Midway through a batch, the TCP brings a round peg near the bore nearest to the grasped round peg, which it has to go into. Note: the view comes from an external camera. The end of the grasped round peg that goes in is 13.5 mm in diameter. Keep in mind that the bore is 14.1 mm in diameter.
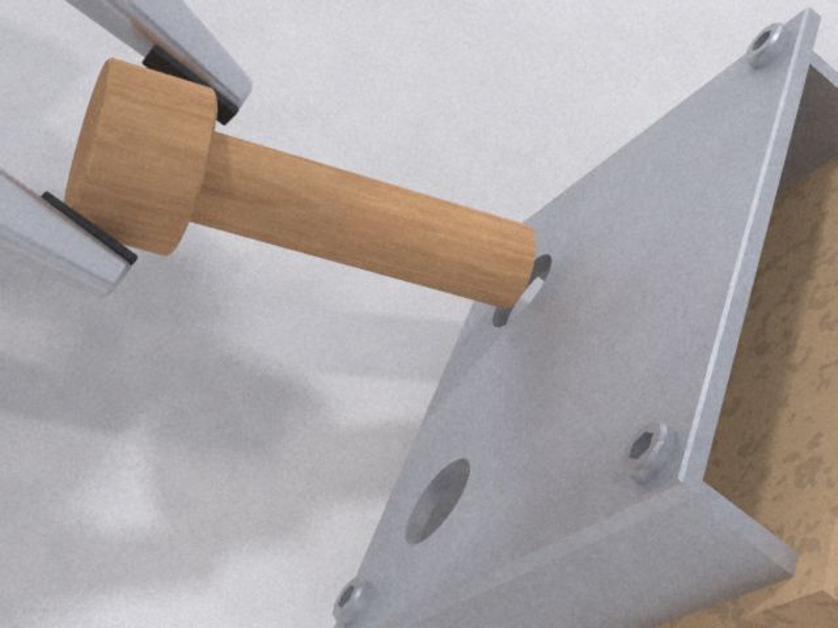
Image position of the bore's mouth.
[521, 290]

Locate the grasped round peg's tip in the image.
[515, 266]

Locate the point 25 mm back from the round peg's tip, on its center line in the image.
[366, 223]

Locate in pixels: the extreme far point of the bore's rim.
[511, 282]

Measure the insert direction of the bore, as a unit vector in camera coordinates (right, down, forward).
[0.78, 0.58, 0.25]

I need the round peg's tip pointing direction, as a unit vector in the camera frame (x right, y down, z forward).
[0.91, 0.24, 0.33]

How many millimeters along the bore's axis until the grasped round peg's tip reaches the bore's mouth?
4 mm

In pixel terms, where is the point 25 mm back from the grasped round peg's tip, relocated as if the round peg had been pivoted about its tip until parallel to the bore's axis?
[389, 169]

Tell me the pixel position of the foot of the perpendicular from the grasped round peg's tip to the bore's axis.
[504, 277]

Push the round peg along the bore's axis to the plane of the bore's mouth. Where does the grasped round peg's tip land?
[532, 280]

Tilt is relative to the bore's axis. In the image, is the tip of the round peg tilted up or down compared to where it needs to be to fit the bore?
up

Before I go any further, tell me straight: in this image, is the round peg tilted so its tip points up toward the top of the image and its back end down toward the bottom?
Yes

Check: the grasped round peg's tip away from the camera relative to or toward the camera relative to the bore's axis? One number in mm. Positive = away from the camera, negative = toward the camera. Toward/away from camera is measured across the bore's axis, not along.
-1

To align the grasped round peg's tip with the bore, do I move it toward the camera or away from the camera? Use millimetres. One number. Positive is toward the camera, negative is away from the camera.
-1

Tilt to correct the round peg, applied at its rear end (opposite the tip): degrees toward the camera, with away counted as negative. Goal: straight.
-8°

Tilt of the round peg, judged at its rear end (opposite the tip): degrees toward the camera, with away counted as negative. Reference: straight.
8°
